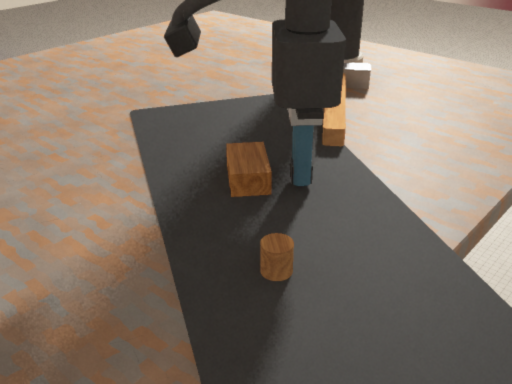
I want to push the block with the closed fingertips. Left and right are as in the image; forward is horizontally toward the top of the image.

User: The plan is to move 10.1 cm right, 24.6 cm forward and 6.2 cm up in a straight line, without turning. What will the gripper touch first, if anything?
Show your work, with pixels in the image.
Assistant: Path of the gripper's tip: (300, 179) to (362, 52)
Height above the table: 0.5 cm to 6.8 cm
Nothing is in the way.
Answer: Nothing
